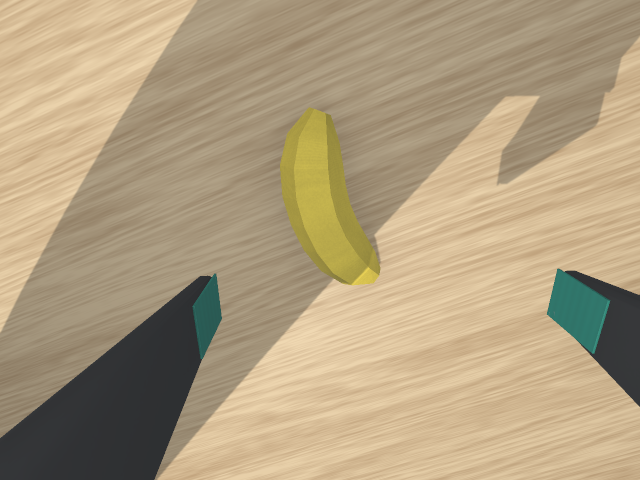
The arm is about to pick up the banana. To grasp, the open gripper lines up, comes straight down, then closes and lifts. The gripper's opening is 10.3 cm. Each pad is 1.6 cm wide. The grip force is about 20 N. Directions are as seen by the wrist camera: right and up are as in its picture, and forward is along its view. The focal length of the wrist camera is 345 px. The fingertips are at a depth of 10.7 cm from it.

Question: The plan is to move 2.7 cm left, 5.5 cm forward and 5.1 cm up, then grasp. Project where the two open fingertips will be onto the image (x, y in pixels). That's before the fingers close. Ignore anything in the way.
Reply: (196, 169) and (416, 166)

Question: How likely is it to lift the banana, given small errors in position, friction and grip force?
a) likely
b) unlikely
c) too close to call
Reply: a
